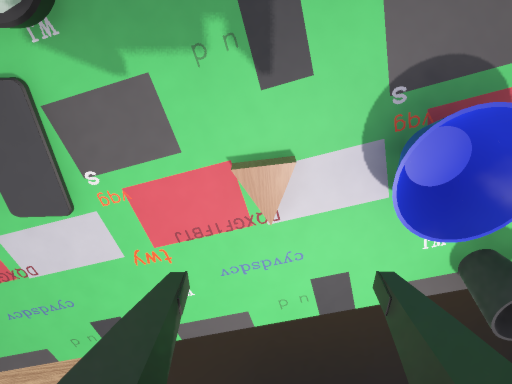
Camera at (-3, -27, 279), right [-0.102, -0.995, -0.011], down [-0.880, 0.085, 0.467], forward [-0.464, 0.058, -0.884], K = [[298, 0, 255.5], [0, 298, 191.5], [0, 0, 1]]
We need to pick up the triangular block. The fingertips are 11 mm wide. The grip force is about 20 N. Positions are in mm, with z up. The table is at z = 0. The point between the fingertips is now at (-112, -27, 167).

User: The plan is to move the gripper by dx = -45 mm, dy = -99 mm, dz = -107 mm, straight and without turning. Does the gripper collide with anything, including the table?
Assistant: No

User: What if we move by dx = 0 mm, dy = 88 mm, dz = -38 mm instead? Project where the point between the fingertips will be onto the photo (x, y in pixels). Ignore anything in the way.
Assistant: (138, 245)

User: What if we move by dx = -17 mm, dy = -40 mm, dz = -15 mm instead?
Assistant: (352, 277)
